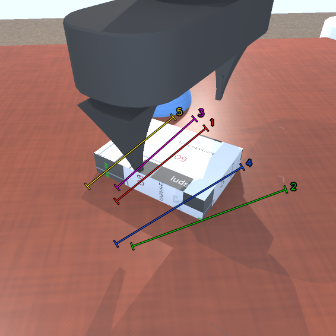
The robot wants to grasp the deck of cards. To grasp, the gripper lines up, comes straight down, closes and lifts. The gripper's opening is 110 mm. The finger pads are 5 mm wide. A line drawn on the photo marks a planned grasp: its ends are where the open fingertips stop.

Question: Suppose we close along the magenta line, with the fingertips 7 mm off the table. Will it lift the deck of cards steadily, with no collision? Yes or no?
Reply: Yes
